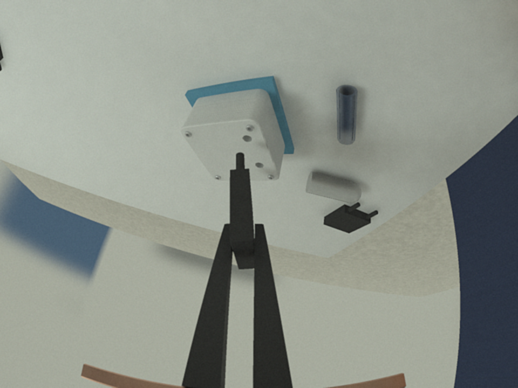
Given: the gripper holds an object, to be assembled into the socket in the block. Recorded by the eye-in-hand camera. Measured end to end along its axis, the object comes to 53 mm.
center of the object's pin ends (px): (241, 169)
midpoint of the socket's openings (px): (253, 152)
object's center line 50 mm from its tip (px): (244, 251)
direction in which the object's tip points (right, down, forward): [-0.06, -0.82, 0.58]
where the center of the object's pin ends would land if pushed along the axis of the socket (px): (246, 152)
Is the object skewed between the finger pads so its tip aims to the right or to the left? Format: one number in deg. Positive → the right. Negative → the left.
-4
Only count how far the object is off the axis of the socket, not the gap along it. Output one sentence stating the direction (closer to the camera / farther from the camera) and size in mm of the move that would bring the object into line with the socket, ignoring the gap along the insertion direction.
Move it 1.6 mm closer to the camera.
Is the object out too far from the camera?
Yes
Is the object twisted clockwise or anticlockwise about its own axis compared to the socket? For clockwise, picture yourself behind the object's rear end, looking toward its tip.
clockwise
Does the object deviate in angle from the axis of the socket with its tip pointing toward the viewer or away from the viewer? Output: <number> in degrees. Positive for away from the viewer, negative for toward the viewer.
8
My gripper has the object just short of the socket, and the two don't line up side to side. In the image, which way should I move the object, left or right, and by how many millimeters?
Right, 4.2 mm
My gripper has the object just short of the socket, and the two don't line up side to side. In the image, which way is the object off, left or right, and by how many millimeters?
Left, 4.2 mm
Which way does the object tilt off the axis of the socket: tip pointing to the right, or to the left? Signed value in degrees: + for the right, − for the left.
-13
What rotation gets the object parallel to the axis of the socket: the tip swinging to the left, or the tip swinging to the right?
right
